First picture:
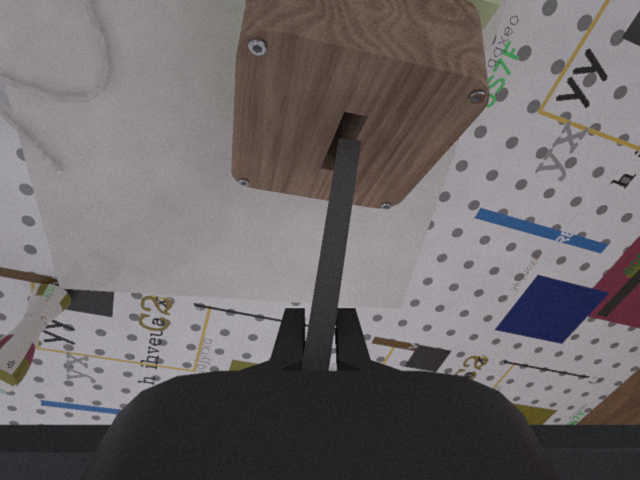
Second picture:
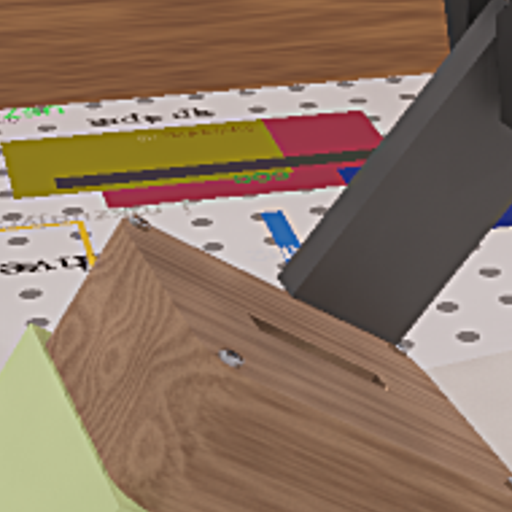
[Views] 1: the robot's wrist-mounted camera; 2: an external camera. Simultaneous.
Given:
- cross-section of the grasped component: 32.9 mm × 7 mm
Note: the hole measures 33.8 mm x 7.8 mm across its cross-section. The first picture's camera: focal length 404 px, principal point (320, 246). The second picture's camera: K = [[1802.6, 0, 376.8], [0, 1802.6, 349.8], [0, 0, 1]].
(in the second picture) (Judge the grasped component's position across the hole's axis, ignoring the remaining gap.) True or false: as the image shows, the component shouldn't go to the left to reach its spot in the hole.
True
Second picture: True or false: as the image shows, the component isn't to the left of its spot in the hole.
False
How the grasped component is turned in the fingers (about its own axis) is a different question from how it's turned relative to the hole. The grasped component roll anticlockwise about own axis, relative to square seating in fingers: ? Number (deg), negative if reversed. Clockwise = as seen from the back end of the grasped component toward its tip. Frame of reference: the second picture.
0
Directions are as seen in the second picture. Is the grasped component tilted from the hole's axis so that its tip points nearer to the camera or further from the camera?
further
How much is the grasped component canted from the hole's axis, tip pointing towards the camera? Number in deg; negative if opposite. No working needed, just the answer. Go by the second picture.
-2
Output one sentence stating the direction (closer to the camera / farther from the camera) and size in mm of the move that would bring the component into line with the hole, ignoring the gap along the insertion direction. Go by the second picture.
Move it 1.9 mm closer to the camera.
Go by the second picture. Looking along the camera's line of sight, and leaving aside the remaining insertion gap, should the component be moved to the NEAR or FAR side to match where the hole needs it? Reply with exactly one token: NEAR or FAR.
NEAR
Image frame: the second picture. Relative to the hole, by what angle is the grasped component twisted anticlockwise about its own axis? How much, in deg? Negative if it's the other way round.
13
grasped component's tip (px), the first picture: (347, 166)
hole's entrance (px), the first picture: (341, 145)
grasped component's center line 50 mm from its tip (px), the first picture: (325, 308)
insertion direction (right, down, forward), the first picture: [0.06, -0.93, 0.37]
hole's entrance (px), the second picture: (319, 352)
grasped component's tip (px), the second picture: (337, 313)
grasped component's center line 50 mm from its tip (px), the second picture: (490, 119)
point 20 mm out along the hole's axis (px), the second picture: (372, 270)
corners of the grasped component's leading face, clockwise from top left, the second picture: (275, 277), (380, 327), (396, 346), (290, 297)
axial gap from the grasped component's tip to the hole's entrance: 8.5 mm
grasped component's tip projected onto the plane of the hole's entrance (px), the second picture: (315, 347)
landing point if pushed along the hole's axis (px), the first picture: (348, 146)
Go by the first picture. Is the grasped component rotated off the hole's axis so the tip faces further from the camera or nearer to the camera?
nearer
